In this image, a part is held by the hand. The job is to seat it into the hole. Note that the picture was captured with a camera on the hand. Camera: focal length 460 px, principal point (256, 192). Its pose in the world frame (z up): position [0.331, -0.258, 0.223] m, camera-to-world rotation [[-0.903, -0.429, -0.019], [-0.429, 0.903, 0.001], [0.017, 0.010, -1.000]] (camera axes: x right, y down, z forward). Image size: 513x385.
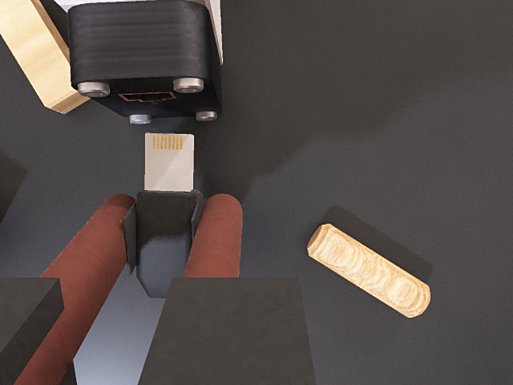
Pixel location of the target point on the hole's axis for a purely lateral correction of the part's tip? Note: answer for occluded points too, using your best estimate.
(150, 135)
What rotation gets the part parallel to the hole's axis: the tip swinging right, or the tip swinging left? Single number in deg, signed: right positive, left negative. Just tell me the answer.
-3.4
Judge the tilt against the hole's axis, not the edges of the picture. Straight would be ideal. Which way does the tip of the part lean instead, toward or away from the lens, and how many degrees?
Toward the lens, 6.2°
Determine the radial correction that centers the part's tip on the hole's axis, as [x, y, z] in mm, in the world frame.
[4.7, 2.5, -0.6]
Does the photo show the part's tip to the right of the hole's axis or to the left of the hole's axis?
Right
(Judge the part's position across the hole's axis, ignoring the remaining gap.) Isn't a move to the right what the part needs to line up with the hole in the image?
No
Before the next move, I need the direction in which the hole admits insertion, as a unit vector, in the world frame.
[0.47, -0.88, 0.00]
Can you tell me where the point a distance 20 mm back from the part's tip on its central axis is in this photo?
(169, 209)
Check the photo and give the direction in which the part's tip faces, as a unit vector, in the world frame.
[0.40, -0.91, 0.10]
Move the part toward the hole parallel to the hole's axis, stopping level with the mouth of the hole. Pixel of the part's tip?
(168, 95)
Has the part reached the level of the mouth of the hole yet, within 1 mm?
No
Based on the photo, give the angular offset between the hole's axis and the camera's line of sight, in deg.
78.5
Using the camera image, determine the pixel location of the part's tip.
(170, 133)
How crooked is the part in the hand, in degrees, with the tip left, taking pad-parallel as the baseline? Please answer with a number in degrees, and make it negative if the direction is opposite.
-1.8
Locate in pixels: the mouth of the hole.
(148, 96)
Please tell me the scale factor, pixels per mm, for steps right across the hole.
3.9
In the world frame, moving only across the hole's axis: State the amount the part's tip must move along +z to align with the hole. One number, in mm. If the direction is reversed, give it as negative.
-1
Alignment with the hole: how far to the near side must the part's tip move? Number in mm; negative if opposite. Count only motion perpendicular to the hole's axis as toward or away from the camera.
-2
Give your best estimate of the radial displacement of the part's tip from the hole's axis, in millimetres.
5
